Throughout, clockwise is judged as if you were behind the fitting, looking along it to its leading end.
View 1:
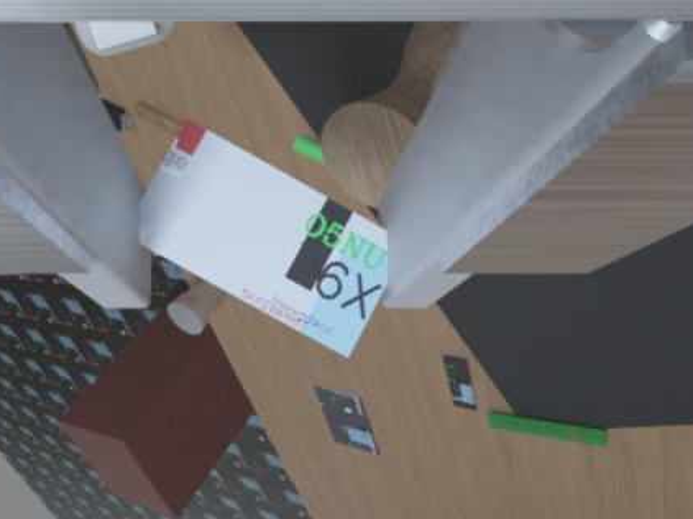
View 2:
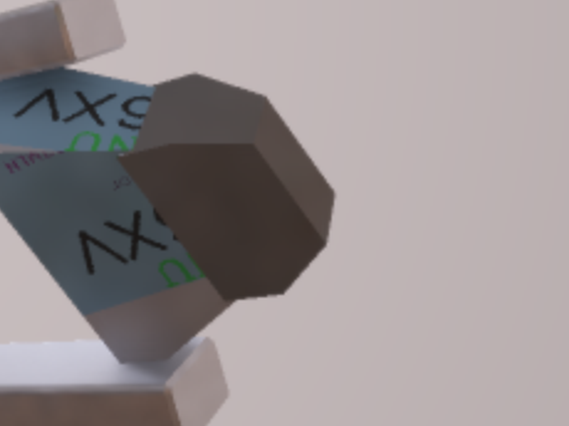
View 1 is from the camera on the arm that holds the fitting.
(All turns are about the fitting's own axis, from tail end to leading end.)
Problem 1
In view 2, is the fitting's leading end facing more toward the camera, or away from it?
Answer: Toward
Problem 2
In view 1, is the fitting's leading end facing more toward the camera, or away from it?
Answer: Away
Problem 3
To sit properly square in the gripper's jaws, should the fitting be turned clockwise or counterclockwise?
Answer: Counterclockwise
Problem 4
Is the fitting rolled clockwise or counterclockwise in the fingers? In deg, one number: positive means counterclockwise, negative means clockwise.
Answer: -29
